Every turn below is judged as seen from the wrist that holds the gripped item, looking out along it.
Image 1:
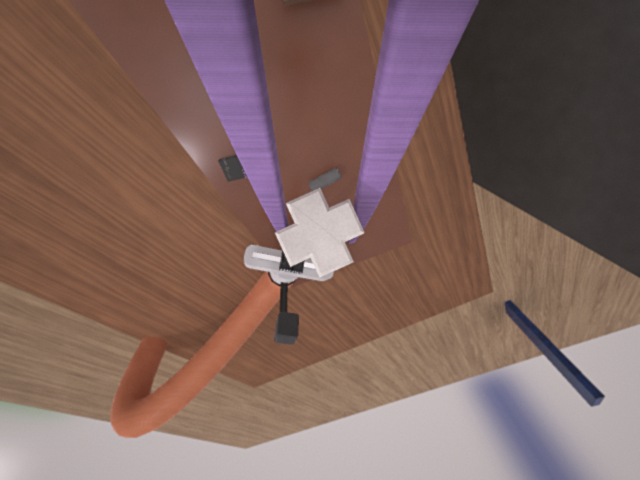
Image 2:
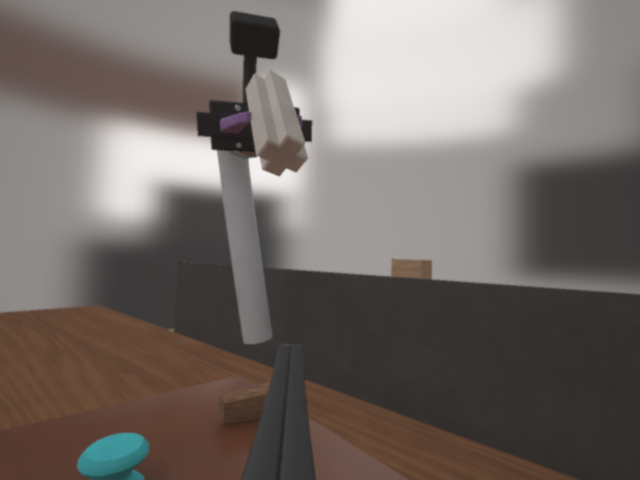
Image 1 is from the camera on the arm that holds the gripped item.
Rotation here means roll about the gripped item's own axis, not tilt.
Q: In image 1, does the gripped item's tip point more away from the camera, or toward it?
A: away

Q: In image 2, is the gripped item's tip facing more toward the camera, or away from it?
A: toward

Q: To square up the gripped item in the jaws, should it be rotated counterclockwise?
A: no
